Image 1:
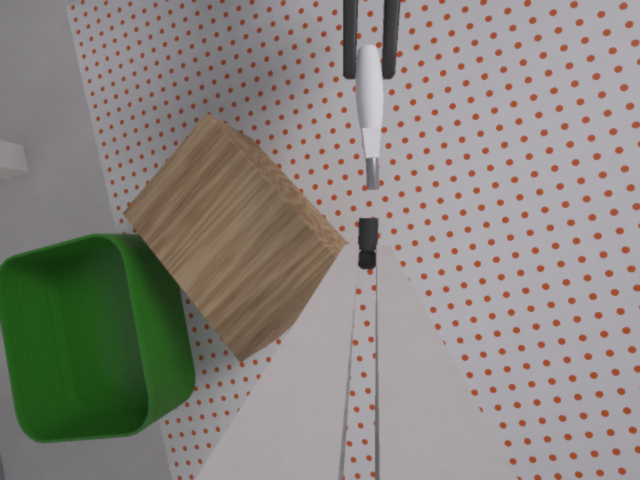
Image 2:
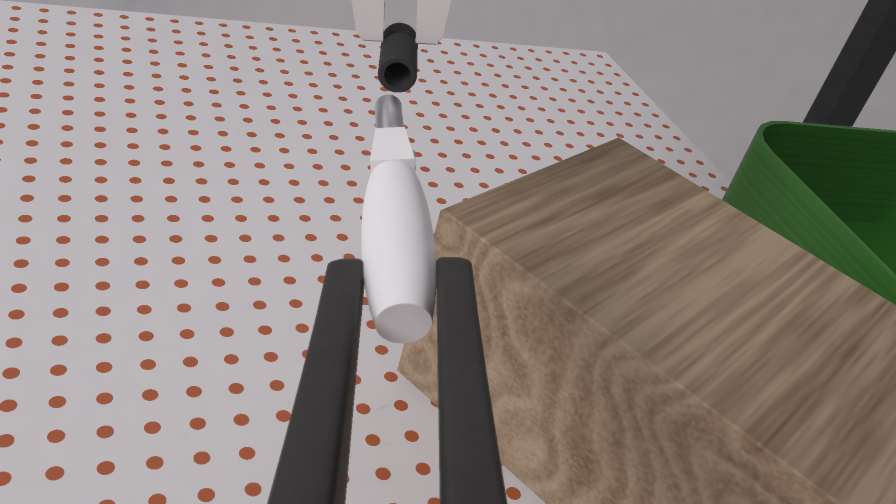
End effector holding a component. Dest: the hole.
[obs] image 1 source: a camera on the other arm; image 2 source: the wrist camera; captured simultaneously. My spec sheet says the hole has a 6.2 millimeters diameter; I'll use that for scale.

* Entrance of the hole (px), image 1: (368,217)
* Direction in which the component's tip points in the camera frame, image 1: [0.03, 1.00, -0.05]
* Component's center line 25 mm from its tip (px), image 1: (371,136)
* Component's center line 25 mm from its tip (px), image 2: (392,172)
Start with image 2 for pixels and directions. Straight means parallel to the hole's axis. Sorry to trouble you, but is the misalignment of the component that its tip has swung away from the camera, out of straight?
No
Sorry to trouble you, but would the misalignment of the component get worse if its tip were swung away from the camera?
No
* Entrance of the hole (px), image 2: (397,75)
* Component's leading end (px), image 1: (373,188)
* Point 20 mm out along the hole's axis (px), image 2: (394,112)
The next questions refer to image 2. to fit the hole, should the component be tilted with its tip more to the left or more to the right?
right
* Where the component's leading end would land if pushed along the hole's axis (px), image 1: (372,218)
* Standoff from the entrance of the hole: 13.7 mm
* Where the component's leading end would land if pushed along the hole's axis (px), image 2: (390,80)
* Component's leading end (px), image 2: (388,105)
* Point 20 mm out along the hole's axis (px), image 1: (370,174)
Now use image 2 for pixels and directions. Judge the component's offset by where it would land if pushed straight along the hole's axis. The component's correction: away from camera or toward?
Toward the camera.
